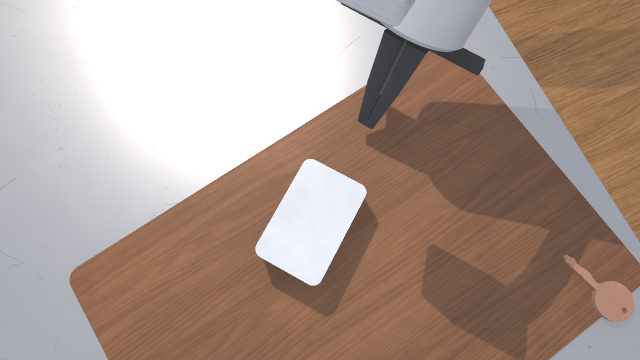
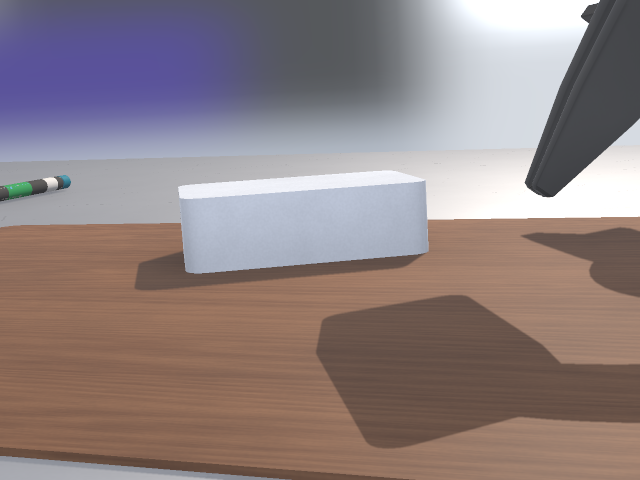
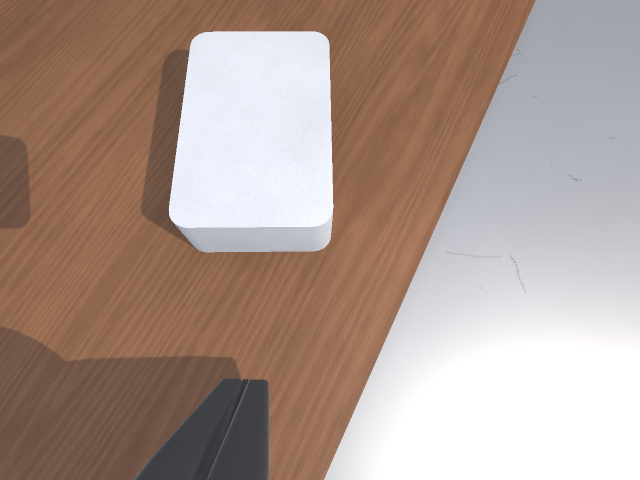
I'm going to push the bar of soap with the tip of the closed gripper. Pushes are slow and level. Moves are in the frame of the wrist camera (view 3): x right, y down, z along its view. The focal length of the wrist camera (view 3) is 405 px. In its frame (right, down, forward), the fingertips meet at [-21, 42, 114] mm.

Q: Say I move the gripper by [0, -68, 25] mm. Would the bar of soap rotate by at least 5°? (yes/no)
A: no

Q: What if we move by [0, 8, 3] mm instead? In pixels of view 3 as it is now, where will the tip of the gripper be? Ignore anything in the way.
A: [248, 412]

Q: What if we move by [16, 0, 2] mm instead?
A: [303, 385]

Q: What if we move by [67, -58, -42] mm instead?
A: [577, 150]

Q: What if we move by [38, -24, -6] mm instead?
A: [382, 305]

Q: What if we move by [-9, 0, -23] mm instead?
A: [186, 425]

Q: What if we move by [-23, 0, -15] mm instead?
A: [142, 411]
